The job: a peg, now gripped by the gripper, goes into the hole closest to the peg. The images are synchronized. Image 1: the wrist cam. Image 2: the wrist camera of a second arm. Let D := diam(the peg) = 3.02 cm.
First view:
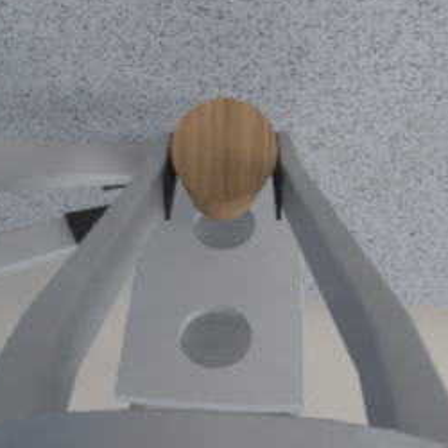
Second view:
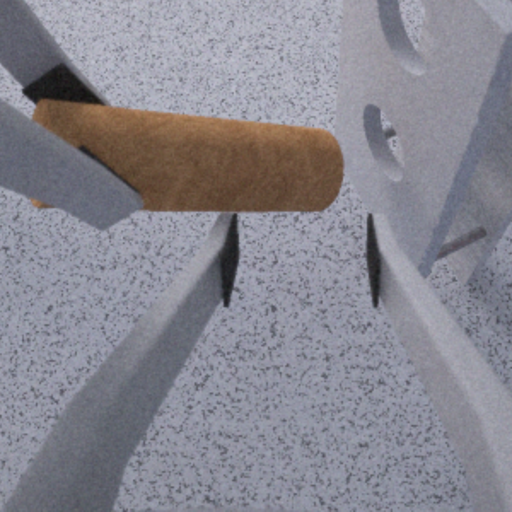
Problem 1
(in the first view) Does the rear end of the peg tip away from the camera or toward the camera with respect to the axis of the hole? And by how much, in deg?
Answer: 33° toward
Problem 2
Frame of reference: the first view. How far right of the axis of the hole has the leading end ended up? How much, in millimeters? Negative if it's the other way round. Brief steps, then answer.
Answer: Leading end at (222, 188), hole at (223, 223)
Gap along the axis ≈ 28.0 mm
Pushed straight in, it lands at (223, 224)
Its miss has a component of 0.4 px left
Scale that way ≈ 2.05 px/mm
Offset = 0.4 / 2.05 = 0.2 mm
Answer: -0.2
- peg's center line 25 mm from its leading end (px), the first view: (222, 181)
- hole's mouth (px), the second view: (382, 143)
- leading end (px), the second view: (315, 169)
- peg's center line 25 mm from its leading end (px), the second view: (258, 167)
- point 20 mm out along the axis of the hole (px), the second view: (335, 162)
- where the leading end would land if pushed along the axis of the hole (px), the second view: (383, 142)
